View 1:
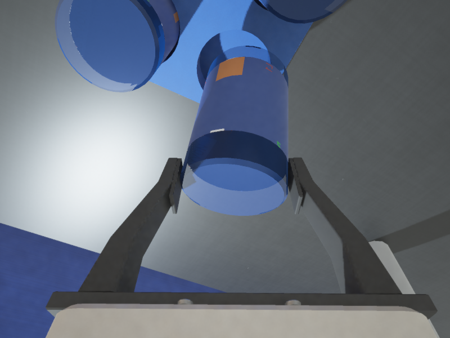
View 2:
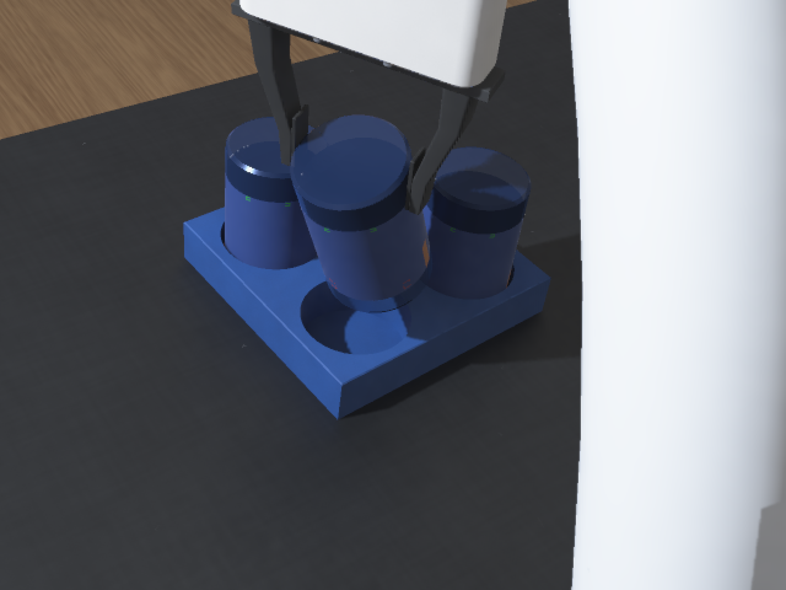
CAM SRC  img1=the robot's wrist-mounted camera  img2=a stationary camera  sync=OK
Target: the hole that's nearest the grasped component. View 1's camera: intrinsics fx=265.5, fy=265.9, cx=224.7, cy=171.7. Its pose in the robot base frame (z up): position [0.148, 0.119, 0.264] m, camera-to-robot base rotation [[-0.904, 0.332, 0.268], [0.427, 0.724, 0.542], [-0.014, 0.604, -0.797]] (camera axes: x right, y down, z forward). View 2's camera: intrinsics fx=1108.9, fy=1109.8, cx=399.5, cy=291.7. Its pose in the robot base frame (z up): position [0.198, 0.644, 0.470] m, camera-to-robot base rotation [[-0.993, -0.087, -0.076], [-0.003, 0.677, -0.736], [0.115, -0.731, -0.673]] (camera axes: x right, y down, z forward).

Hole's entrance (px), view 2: (356, 314)
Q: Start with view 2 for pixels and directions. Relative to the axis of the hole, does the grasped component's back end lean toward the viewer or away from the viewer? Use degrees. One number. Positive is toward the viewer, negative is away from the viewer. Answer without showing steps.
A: 15.4
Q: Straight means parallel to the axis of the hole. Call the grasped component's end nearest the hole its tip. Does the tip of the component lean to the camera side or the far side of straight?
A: It leans to the far side, by 15.4°.
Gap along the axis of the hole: 36.9 mm
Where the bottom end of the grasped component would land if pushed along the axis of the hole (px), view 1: (245, 67)
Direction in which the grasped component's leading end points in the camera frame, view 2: [0.14, 0.54, 0.83]
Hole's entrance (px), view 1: (234, 71)
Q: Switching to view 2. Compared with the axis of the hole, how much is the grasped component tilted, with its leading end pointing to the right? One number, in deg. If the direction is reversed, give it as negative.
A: 13.3
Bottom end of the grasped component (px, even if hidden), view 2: (379, 269)
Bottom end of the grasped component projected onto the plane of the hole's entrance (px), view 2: (373, 317)
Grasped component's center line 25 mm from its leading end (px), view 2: (372, 243)
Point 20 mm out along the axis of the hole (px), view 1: (234, 79)
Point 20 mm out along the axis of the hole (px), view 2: (359, 288)
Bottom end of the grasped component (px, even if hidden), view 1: (247, 82)
